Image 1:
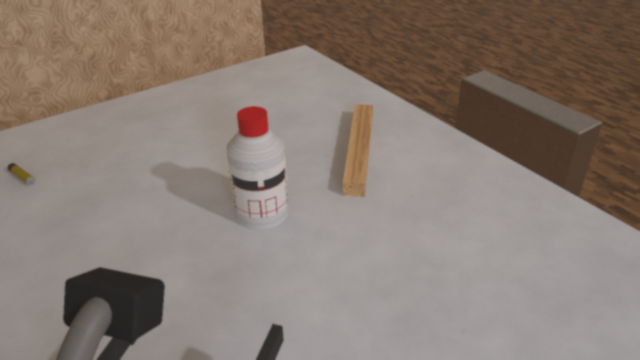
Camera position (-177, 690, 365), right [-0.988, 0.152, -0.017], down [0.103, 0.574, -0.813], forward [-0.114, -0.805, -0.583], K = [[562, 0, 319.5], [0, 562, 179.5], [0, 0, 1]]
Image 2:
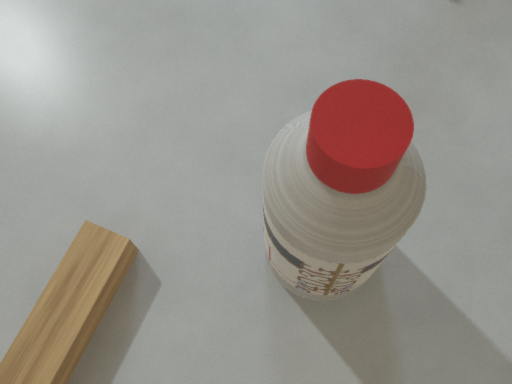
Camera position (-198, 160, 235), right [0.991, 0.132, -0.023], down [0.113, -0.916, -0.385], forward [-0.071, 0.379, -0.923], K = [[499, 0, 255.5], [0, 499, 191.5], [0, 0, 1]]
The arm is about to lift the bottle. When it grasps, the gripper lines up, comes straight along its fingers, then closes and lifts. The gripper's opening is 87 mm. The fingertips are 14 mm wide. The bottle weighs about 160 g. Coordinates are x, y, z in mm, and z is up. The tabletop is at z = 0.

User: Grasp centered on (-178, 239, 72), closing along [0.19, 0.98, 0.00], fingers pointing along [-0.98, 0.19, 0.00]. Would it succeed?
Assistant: Yes
